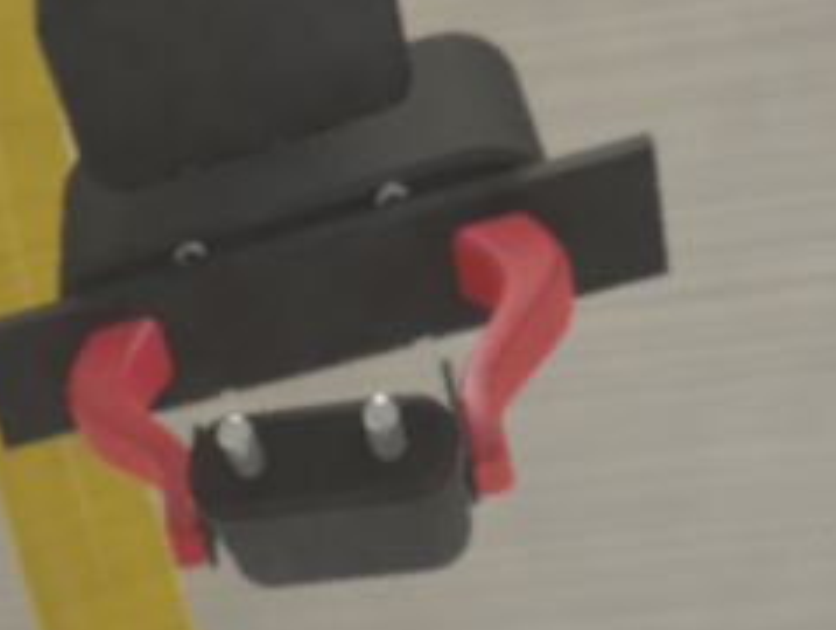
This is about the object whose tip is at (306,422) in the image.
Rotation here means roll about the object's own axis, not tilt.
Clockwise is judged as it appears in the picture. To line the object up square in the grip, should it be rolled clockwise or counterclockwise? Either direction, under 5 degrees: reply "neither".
counterclockwise
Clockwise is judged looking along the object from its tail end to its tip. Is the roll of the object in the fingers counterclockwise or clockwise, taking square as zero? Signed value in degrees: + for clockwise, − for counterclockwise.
-8
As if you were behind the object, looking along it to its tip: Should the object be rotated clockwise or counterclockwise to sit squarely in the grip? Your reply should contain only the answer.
clockwise
